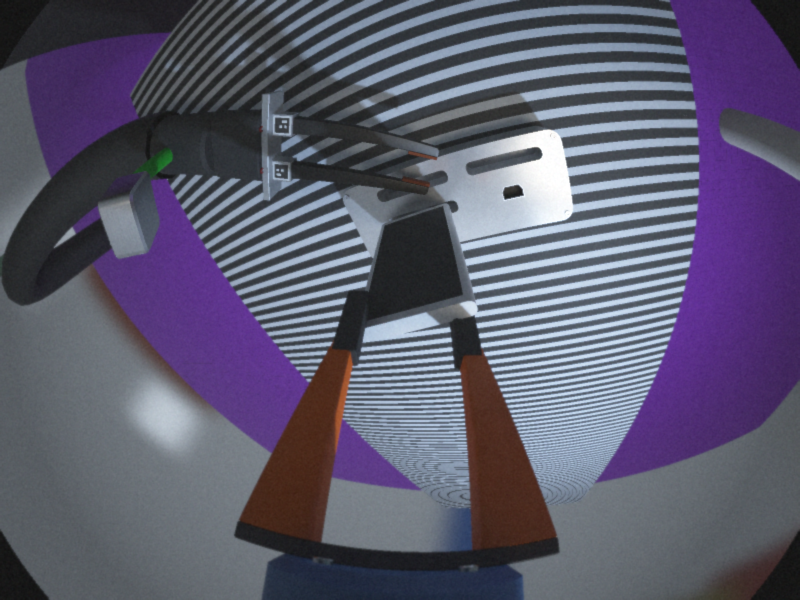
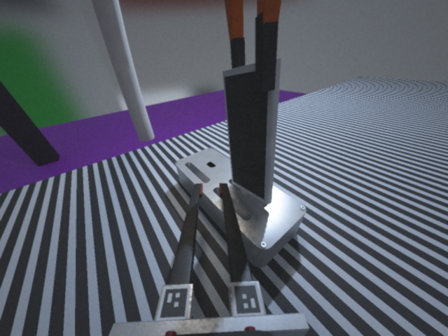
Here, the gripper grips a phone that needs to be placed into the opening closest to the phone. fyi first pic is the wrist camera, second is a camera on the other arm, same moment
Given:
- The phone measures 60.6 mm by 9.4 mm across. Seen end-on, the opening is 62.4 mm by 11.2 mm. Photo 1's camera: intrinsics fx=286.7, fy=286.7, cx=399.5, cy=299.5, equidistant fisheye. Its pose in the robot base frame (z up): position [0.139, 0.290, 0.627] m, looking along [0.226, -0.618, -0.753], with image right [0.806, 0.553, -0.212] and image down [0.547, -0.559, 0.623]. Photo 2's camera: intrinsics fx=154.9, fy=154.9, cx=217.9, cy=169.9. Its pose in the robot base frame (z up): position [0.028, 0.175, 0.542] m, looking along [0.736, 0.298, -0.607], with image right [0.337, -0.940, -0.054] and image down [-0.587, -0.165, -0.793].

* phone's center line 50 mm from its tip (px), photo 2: (249, 153)
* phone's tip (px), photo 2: (249, 191)
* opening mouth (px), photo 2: (246, 191)
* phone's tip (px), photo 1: (415, 218)
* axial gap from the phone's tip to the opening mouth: 5 mm
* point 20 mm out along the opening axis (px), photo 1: (419, 224)
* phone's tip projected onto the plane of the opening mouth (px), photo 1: (416, 216)
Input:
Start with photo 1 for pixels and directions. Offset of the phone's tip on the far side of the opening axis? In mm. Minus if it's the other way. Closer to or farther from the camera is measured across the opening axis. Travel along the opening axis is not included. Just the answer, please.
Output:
3
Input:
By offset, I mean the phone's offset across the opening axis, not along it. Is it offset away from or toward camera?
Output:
Away
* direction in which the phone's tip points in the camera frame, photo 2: [0.11, 0.87, 0.48]
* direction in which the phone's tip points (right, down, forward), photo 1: [0.05, -0.62, 0.78]
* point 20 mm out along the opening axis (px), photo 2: (247, 179)
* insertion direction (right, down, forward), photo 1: [0.21, -0.62, 0.75]
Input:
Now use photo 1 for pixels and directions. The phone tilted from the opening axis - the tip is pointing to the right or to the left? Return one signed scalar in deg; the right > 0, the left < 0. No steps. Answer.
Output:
-8
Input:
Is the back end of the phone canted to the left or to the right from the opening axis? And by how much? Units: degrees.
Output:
right, 8°
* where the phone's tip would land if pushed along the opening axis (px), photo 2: (249, 194)
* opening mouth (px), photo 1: (422, 214)
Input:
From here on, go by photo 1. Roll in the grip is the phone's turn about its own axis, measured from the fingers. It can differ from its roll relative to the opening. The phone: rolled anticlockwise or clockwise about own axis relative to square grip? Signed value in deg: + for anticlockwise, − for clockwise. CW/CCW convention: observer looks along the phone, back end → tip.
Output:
22
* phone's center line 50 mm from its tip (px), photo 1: (415, 245)
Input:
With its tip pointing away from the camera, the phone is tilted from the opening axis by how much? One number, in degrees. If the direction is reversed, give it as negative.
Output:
4
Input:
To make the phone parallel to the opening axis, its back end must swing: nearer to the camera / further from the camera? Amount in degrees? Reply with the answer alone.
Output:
further, 4°
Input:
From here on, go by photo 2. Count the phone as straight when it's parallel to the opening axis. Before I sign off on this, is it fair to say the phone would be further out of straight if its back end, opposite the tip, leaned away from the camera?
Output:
Yes
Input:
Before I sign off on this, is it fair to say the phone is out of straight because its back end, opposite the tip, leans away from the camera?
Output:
Yes
